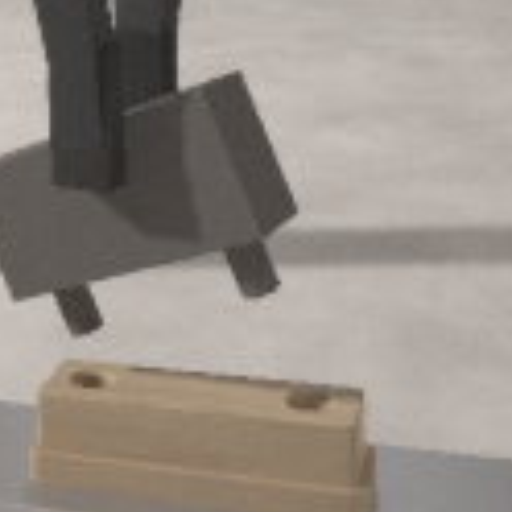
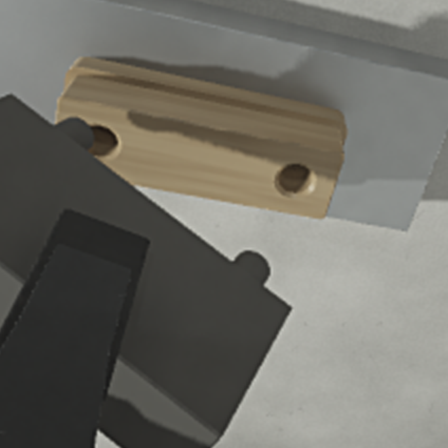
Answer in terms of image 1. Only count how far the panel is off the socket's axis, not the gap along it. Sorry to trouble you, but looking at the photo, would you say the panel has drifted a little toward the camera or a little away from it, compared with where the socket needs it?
away

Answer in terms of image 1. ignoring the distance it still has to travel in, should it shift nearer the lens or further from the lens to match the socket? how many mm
nearer the lens, 0.9 mm

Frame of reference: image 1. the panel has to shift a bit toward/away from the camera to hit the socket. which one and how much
toward, 0.9 mm

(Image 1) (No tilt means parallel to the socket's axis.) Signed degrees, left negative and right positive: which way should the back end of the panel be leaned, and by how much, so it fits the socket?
+21°

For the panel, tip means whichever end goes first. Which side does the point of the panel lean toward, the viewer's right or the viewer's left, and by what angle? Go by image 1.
The viewer's right, 21°

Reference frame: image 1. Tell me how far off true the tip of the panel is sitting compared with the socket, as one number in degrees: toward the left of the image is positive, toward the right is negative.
-21°

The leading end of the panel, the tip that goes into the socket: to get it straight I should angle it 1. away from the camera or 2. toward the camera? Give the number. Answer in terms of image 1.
1

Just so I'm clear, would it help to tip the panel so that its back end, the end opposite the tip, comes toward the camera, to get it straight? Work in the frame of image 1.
Yes

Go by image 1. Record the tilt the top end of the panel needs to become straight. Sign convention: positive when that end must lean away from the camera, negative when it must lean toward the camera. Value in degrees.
-6°

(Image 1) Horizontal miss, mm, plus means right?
-5.3 mm
